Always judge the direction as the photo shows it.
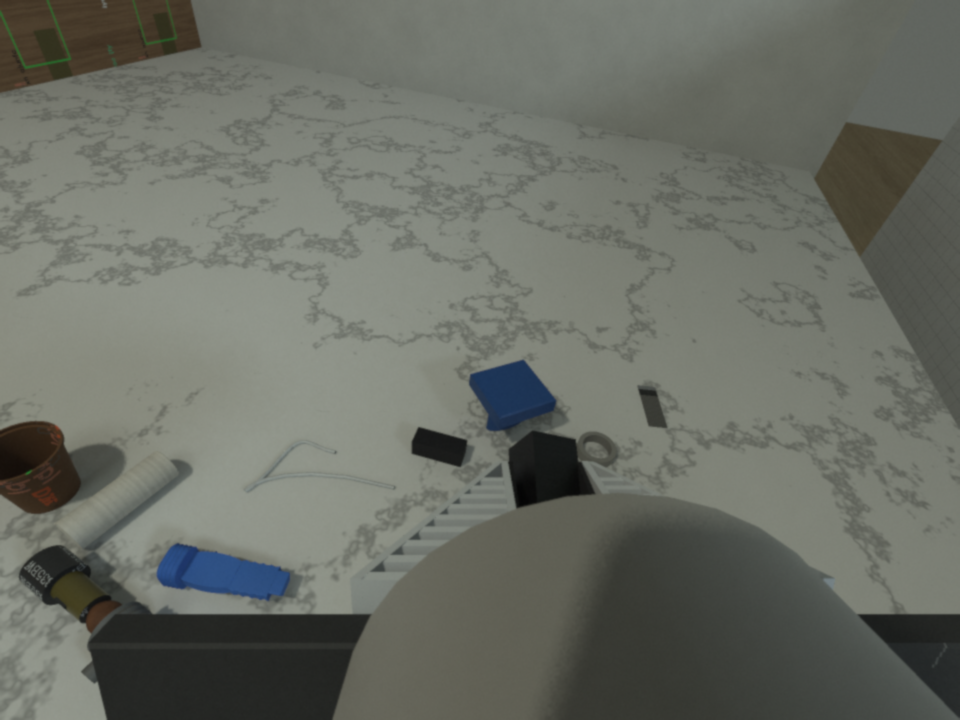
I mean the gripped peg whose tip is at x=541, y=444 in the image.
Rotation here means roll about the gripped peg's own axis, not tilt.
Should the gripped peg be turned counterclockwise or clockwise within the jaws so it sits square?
Counterclockwise

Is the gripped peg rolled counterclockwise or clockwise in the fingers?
Clockwise
